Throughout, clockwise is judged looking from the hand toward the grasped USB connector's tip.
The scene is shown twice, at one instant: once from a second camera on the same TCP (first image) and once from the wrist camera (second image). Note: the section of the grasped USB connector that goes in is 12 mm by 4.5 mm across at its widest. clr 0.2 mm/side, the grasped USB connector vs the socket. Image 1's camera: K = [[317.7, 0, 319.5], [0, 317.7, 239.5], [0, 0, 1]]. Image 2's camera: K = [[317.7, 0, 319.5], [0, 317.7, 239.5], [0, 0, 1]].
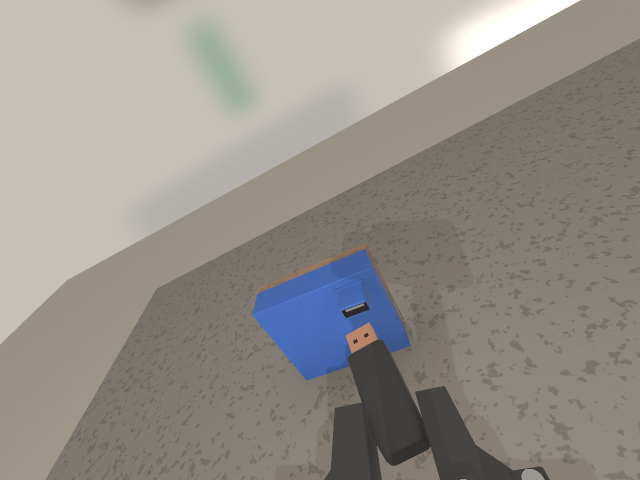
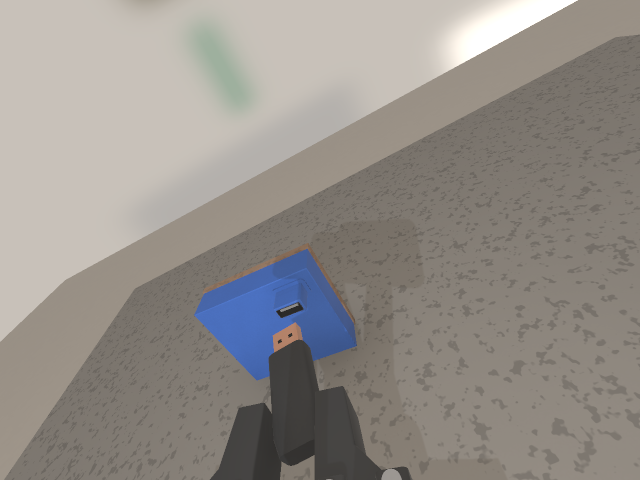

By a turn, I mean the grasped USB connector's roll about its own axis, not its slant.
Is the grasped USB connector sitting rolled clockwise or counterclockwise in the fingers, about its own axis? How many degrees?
11 degrees counterclockwise

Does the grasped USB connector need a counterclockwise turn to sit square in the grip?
no

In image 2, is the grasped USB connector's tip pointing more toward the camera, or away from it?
away
